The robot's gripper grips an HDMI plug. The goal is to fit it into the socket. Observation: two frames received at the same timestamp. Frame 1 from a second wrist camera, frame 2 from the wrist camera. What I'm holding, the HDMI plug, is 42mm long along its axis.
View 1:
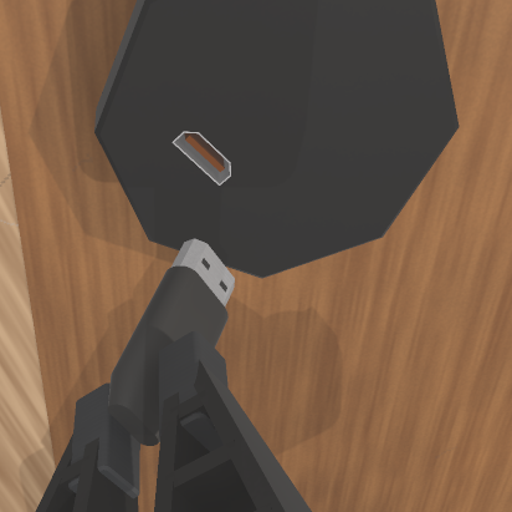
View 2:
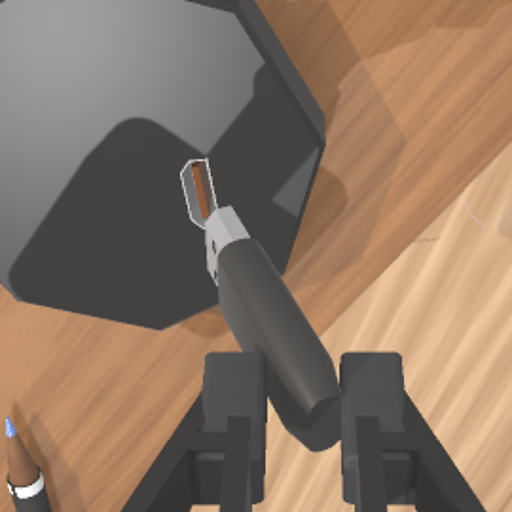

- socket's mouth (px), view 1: (205, 156)
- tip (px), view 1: (213, 263)
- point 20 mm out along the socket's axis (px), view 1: (211, 205)
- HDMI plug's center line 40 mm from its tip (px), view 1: (137, 416)
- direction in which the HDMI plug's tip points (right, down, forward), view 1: [0.37, -0.75, 0.55]
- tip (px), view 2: (218, 242)
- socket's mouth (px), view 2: (200, 195)
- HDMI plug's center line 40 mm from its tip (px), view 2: (319, 414)
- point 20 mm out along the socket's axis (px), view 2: (191, 257)
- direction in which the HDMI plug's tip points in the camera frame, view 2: [-0.40, -0.68, 0.61]
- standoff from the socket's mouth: 26.5 mm
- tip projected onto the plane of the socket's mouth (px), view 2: (227, 159)
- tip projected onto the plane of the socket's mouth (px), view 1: (205, 194)

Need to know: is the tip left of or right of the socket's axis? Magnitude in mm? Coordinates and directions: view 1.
left, 1.0 mm

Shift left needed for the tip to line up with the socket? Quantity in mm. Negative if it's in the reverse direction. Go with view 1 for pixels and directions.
-1.0

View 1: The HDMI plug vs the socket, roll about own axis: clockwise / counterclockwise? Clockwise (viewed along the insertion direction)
clockwise

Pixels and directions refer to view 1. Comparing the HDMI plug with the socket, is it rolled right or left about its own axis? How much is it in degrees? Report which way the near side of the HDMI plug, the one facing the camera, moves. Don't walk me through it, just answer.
right, 7°

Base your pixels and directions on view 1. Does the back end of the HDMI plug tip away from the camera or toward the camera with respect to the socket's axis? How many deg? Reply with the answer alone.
away, 7°

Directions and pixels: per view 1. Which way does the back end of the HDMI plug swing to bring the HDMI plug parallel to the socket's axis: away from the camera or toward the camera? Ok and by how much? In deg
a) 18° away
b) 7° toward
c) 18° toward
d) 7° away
b

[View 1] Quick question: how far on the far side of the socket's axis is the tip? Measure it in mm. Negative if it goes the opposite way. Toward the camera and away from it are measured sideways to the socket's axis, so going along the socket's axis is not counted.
9.4

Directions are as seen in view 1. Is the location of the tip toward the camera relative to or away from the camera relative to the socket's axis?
away
